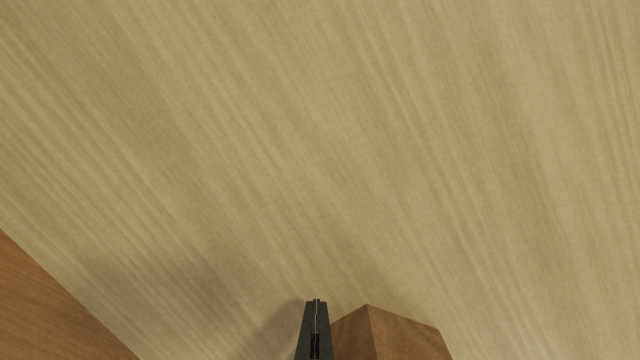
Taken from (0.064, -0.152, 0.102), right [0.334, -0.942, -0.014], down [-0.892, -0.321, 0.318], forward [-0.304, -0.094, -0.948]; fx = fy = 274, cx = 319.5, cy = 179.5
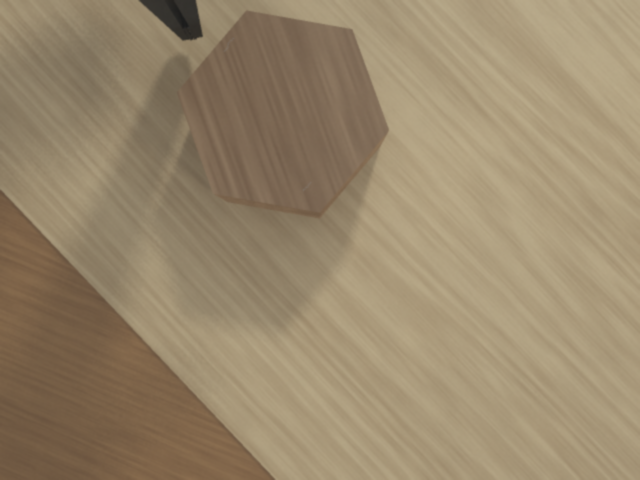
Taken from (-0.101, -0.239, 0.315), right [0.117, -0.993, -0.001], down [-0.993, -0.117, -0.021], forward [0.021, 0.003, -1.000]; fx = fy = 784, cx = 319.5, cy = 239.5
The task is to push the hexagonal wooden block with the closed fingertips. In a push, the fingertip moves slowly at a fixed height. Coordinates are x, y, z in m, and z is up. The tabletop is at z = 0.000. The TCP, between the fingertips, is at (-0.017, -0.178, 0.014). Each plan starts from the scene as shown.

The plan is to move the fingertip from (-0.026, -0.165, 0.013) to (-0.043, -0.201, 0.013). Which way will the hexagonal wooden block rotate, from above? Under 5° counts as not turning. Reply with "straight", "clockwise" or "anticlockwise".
straight

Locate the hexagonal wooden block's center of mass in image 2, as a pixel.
(285, 121)

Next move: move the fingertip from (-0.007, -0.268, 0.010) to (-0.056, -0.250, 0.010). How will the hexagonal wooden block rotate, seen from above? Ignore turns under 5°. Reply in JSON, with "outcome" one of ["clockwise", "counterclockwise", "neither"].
{"outcome": "clockwise"}

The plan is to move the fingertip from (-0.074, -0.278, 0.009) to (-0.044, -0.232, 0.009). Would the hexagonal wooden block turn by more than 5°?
Yes.

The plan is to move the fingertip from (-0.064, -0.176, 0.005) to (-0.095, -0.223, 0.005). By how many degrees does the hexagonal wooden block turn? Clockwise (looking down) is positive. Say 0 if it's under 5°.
-25

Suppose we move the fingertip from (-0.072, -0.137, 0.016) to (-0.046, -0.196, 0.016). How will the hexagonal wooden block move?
It slides, and turns clockwise by about 10° (seen from above).

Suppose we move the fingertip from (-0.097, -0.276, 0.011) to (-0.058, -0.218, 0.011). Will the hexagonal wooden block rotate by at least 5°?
Yes

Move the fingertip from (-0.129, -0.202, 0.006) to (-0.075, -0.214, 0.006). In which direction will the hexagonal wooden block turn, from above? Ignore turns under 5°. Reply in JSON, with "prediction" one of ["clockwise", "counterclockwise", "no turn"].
{"prediction": "no turn"}

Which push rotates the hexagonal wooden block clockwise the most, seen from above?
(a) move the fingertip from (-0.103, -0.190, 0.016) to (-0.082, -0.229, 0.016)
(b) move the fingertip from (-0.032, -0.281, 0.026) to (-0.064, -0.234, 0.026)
(b)
